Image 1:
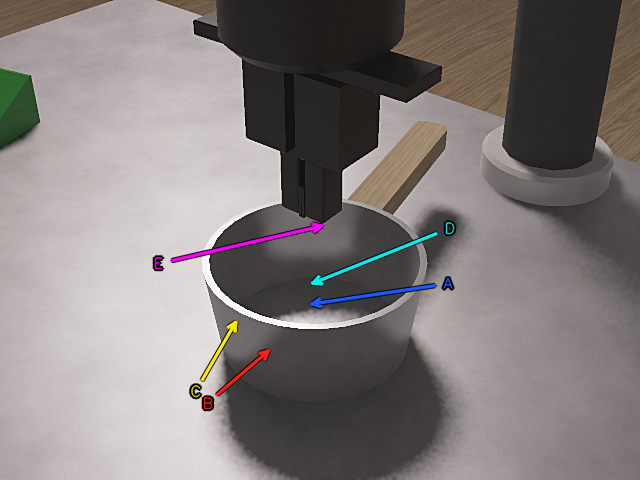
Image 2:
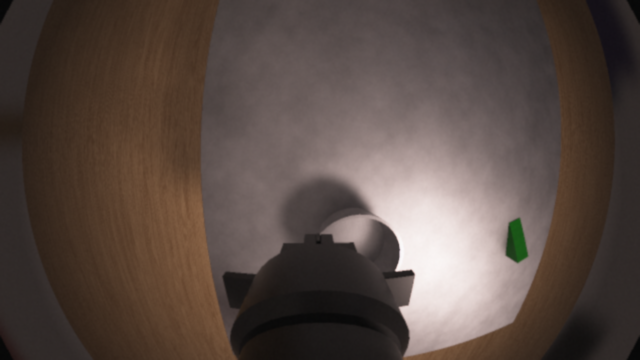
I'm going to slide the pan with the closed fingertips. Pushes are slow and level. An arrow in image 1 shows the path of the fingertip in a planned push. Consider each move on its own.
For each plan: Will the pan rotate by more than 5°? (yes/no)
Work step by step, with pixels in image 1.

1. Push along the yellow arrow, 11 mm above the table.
Center of mass: (322, 295)
Path: (202, 379) to (235, 322)
Looking along the push, its line passes 42 mm left of the center of mass.
Pushing on the left turns it clockwise.
Answer: yes

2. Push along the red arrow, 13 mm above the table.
Center of mass: (322, 295)
Path: (217, 394) to (268, 351)
Looking along the push, its line passes 1 mm left of the center of mass.
That leaves almost no lever to turn it.
Answer: no
